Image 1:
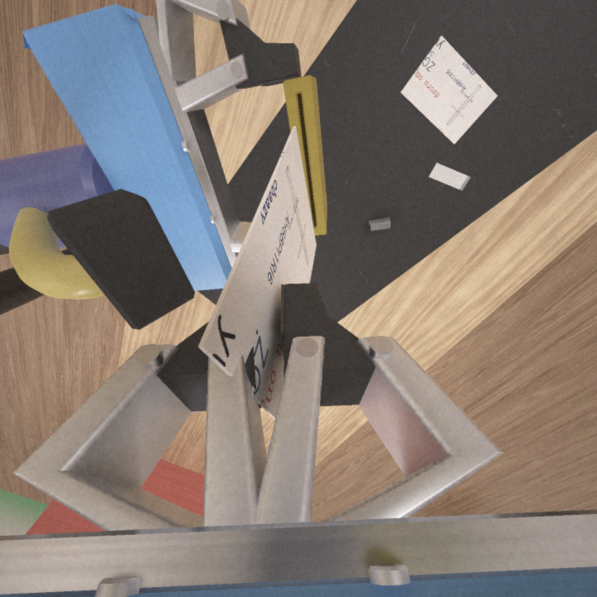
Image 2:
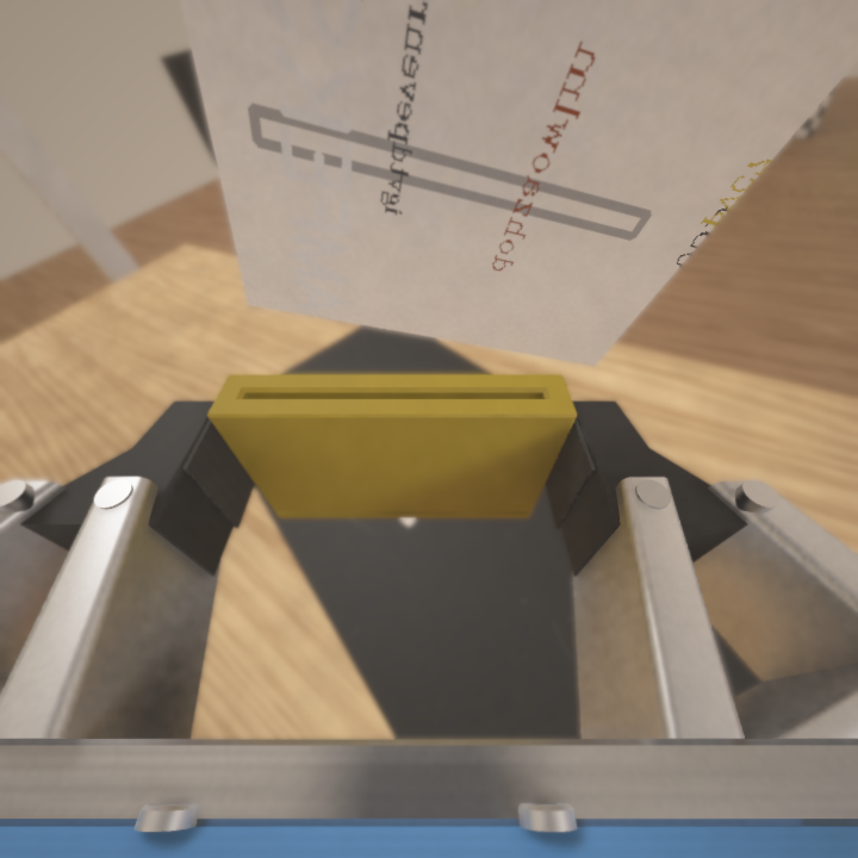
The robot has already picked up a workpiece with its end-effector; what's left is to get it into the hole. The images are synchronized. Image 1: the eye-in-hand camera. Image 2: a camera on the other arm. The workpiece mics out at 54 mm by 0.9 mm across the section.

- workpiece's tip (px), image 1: (307, 196)
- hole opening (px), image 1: (308, 170)
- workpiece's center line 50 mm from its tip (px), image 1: (285, 284)
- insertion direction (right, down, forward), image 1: [0.10, -0.64, 0.77]
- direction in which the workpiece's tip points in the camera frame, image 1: [0.16, -0.79, 0.59]
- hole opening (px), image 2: (393, 393)
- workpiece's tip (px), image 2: (436, 337)
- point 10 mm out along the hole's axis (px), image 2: (389, 348)
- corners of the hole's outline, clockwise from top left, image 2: (247, 389), (540, 389), (542, 396), (244, 396)
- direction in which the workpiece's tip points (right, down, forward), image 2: [-0.22, 0.54, 0.81]
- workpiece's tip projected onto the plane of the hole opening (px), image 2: (435, 395)
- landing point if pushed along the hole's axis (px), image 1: (308, 187)
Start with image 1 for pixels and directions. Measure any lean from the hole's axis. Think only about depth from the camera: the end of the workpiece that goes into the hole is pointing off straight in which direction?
Toward the camera
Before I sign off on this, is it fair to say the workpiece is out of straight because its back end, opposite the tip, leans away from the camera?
Yes
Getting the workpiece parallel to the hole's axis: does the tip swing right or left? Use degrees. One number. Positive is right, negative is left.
-1
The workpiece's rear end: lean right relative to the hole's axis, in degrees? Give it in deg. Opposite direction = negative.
-1
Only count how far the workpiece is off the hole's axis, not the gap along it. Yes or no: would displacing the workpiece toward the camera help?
Yes
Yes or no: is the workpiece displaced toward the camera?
No
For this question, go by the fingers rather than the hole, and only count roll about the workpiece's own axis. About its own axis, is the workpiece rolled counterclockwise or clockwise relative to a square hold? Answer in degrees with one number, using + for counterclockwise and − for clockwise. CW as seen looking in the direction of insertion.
10
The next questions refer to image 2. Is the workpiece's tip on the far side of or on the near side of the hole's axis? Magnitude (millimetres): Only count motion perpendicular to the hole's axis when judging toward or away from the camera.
near side, 1.0 mm
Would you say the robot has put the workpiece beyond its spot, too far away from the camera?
No
